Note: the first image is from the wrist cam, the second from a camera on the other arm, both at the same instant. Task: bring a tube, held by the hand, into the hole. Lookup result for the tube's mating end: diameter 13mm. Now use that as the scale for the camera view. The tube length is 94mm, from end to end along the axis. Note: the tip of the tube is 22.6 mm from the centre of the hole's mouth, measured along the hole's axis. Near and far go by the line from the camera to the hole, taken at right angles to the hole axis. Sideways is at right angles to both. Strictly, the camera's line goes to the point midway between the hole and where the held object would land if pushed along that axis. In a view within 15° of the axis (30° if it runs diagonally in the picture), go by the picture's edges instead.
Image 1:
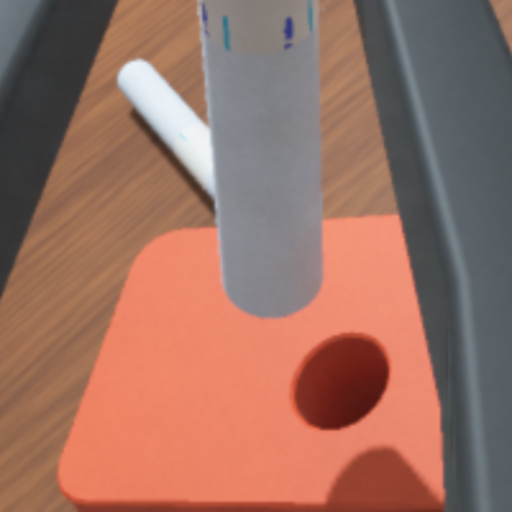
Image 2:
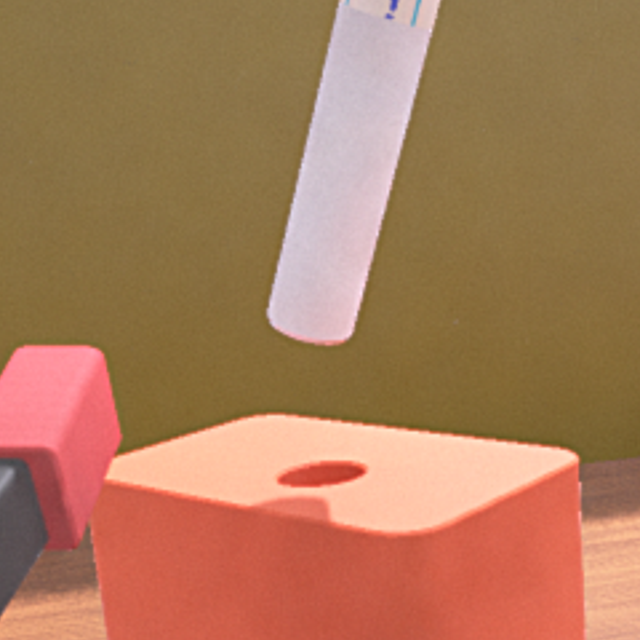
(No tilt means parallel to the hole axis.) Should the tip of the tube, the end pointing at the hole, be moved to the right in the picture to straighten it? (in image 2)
Yes
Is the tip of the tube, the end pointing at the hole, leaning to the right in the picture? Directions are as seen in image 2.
No
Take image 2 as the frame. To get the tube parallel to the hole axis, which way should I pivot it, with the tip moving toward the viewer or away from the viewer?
Toward
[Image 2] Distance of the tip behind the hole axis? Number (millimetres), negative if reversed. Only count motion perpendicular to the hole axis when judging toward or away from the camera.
0.4
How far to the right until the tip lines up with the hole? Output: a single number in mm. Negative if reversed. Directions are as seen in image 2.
-0.2
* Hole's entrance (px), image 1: (340, 380)
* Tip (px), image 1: (273, 280)
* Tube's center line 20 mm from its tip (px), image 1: (267, 175)
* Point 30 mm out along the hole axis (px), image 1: (249, 248)
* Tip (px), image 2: (308, 328)
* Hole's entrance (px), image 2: (321, 473)
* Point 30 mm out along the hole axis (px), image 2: (302, 280)
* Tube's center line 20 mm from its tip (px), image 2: (339, 201)
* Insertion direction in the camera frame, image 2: [0.07, 0.97, 0.24]
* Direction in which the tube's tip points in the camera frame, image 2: [-0.28, 0.88, 0.37]
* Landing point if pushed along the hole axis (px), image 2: (322, 472)
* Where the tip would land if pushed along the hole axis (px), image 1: (340, 377)
